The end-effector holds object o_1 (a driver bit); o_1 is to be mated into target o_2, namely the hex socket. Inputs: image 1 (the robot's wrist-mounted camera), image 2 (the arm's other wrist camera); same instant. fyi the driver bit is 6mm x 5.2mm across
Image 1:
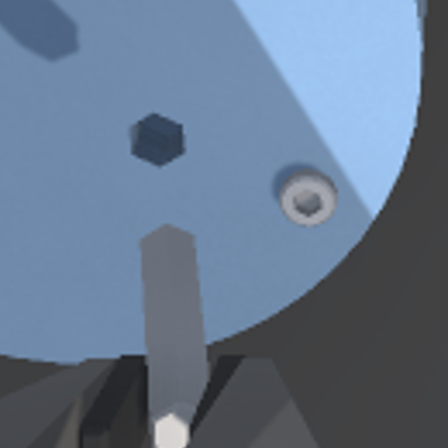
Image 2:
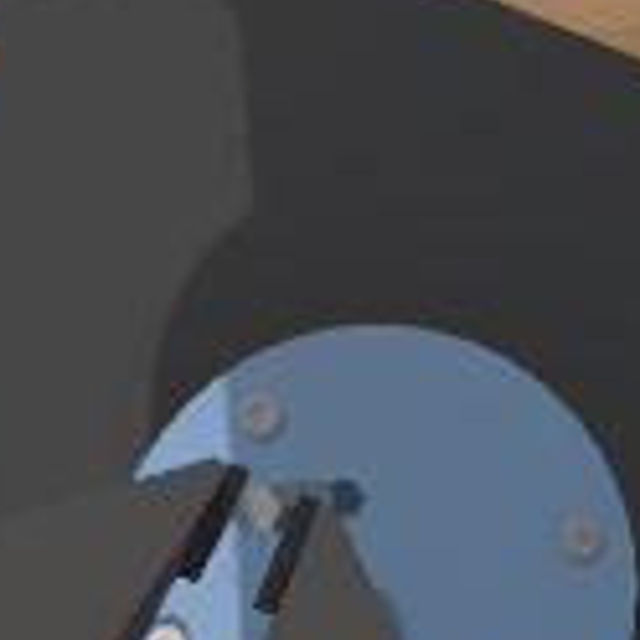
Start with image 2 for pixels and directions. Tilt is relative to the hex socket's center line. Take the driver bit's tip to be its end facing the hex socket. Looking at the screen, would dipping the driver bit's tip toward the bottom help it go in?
No
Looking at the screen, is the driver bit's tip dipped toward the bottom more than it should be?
Yes
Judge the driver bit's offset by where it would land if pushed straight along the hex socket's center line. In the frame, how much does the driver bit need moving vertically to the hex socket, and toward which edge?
2.0 mm, toward the bottom edge
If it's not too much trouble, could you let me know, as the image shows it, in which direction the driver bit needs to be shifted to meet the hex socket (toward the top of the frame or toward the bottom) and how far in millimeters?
Toward the bottom of the frame, 2.0 mm
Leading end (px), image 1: (167,248)
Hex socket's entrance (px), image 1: (157,140)
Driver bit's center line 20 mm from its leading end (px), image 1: (176,358)
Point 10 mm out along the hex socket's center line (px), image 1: (143,184)
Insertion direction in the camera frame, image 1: [-0.01, -0.40, 0.92]
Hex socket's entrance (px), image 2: (343,500)
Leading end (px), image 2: (313,500)
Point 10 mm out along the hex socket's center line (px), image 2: (342,506)
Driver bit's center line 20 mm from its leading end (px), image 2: (279,506)
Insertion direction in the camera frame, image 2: [-0.10, 0.10, 0.99]
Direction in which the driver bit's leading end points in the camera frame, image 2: [0.07, 0.15, 0.99]
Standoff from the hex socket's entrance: 22.4 mm
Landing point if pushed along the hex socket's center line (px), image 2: (317,486)
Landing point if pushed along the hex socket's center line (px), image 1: (197,142)
